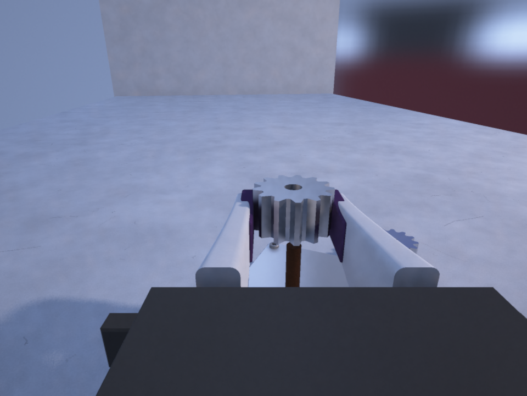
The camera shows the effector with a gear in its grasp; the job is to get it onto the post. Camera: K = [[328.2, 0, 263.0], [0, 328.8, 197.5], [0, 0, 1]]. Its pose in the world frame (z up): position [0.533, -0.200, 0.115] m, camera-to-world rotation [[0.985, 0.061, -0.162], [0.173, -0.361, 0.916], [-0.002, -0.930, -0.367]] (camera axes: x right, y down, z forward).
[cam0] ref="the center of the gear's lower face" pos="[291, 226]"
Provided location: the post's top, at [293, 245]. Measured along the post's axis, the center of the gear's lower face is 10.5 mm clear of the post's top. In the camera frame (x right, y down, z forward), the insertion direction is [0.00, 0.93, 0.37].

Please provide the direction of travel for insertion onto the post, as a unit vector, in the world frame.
[0.00, 0.00, -1.00]
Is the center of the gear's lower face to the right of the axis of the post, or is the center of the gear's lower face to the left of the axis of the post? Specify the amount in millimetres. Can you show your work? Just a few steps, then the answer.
Bottom at [291, 226], post at [293, 245]
Gap along the axis ≈ 10.5 mm
Pushed straight on, it lands at [291, 247]
Its miss has a component of 2.7 px to the left
Scale that way ≈ 2.23 px/mm
Offset = 2.7 / 2.23 = 1.2 mm
Answer: 1.2 mm left
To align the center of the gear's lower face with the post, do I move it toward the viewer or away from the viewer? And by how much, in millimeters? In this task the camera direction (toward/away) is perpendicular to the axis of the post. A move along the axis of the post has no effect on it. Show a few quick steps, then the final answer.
Bottom at [291, 226], post at [293, 245]
Gap along the axis ≈ 10.5 mm
Pushed straight on, it lands at [291, 247]
Its miss has a component of 2.4 px toward the viewer
Scale that way ≈ 1.12 px/mm
Offset = 2.4 / 1.12 = 2.1 mm
Answer: 2.1 mm away
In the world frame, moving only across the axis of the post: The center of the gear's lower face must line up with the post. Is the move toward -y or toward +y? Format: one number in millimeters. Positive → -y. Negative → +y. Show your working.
Move to the right ≈ 1.2 mm, along [1.00, 0.07, 0.00]
Move away from the viewer ≈ 2.1 mm, along [-0.07, 1.00, 0.00]
y: 1.2 × 0.07 + 2.1 × 1.0 = 2.2 mm
Answer: -2.2
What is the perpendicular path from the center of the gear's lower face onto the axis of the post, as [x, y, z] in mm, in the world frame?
[1.0, 2.2, 0.0]
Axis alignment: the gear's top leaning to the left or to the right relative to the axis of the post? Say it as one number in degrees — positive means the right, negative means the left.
0
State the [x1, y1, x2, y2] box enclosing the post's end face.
[286, 241, 301, 249]
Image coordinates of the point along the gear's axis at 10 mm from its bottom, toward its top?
[292, 205]
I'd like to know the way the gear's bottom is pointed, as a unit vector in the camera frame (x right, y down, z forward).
[0.00, 0.93, 0.37]
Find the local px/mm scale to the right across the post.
2.2
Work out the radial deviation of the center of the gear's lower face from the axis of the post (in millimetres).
2.5
